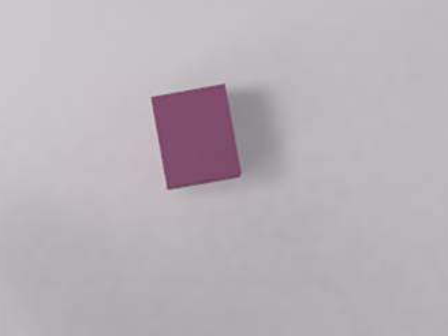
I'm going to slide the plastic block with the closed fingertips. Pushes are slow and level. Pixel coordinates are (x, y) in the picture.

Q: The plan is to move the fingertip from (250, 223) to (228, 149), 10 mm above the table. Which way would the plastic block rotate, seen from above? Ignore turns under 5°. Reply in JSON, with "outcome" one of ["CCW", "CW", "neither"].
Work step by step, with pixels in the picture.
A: In the picture, it goes mostly up.
The center of mass is at (195, 137).
The push's line passes right of the center of mass.
Pushing up, right of the center of mass, turns it counterclockwise.
Answer: {"outcome": "CCW"}
